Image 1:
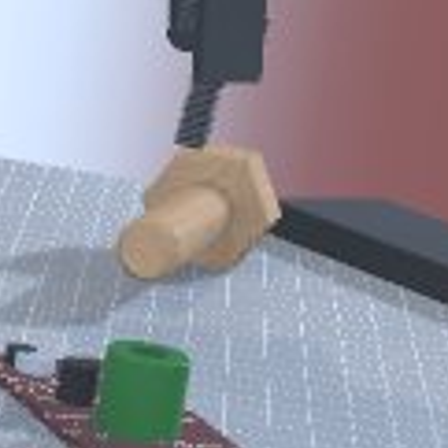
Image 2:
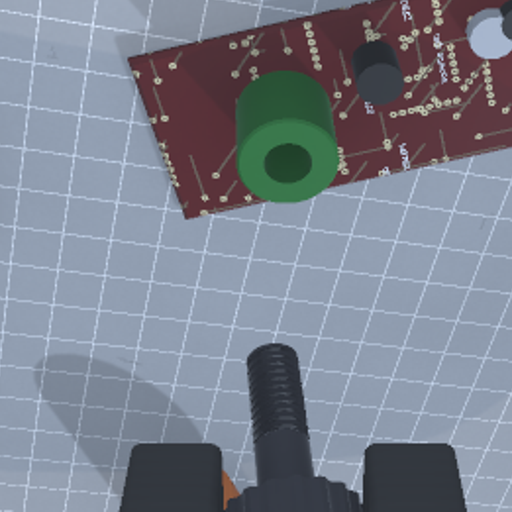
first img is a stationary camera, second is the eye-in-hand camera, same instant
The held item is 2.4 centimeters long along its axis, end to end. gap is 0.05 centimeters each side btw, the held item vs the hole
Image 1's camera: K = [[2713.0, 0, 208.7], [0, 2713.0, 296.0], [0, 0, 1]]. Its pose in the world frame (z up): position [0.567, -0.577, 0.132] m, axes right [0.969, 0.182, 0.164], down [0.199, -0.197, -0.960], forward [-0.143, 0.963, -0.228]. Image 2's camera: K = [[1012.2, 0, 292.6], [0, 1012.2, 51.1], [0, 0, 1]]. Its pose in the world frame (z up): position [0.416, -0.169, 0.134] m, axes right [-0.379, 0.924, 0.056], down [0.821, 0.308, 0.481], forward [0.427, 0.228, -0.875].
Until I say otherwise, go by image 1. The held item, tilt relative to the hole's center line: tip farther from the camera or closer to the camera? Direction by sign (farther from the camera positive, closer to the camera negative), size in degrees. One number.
-5
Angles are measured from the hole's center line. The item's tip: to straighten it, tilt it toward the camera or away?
Away, by 5°.
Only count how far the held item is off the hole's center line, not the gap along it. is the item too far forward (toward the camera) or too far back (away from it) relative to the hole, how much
too far forward, 3.6 mm
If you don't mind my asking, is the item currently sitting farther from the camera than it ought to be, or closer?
closer
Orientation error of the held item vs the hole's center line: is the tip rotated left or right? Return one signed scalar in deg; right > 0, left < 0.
-6
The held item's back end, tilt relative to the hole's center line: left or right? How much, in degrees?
6 deg right
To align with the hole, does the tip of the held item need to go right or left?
left
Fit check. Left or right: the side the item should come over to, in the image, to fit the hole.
Left
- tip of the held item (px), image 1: x=189, y=146
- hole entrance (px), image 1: x=149, y=352
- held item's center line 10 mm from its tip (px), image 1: x=205, y=88
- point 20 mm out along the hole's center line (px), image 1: x=167, y=240
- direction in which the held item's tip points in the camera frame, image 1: [-0.27, 0.95, 0.14]
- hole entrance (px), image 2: x=288, y=163
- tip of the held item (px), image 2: x=271, y=358
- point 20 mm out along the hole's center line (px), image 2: x=296, y=254
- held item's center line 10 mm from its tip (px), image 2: x=281, y=438
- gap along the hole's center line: 37.3 mm
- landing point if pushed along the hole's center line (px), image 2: x=262, y=165
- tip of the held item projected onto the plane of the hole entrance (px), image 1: x=154, y=358
